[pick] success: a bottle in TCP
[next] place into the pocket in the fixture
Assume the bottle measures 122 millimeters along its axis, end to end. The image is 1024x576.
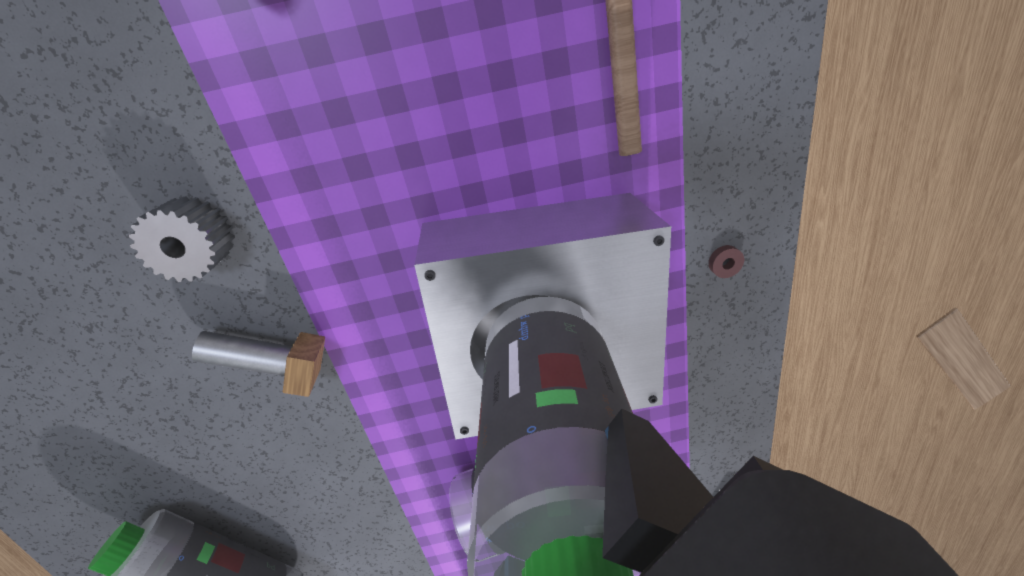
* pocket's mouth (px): (530, 348)
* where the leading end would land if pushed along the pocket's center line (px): (543, 344)
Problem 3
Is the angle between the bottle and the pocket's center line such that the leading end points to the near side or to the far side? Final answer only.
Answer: far side
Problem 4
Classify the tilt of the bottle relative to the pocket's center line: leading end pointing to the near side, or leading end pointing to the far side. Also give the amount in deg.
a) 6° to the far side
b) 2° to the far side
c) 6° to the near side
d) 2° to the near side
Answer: a
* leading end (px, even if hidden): (544, 348)
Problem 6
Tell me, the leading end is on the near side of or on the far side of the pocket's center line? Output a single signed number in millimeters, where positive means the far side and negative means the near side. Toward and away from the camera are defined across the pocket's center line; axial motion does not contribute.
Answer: 0
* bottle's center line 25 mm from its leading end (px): (548, 379)
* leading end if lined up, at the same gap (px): (531, 352)
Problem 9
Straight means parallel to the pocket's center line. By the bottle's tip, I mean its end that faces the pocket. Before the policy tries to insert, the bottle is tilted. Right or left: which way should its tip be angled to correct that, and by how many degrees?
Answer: Left, 5 degrees
